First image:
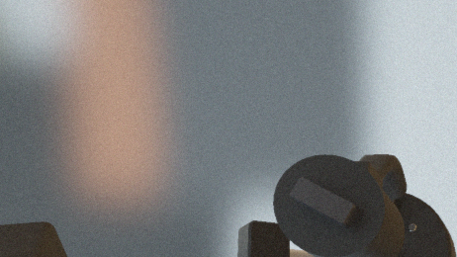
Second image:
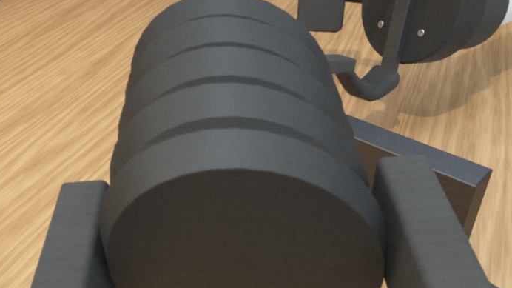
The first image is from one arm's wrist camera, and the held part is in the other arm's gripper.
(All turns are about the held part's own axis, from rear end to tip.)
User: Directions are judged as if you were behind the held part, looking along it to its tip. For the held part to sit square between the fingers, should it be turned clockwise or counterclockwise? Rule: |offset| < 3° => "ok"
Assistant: Clockwise
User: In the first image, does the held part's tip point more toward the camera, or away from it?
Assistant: Toward
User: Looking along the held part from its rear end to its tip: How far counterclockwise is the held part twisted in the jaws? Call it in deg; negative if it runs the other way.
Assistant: 26
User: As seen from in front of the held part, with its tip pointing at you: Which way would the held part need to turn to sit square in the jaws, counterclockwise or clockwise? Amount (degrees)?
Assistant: 26° counterclockwise
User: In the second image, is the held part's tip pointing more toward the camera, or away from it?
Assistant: Away
